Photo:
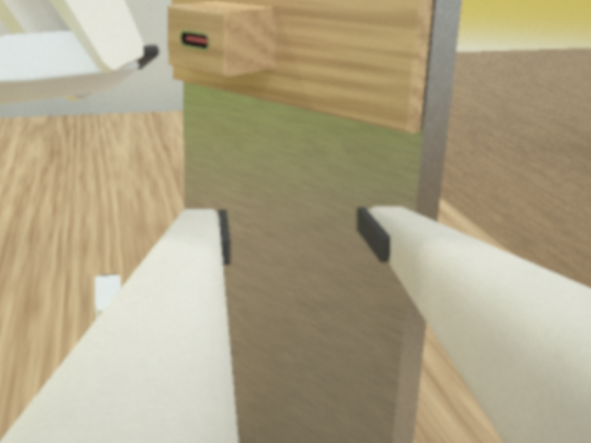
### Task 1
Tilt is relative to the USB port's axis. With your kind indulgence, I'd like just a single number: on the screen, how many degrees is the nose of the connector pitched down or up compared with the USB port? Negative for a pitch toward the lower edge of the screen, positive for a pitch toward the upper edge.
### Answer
-2°

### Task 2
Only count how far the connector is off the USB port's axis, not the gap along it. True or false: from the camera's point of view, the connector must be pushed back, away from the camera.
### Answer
False

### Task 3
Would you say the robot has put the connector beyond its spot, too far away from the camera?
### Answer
Yes

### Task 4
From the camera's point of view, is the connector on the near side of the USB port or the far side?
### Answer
The far side.

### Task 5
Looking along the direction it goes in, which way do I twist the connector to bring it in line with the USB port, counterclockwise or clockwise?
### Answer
Twist it 32° clockwise.

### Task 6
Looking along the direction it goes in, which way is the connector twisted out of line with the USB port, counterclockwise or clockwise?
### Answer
It's twisted 32° counterclockwise out of line.

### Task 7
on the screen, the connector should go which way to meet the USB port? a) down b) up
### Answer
b

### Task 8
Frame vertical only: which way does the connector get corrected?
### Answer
Toward the top
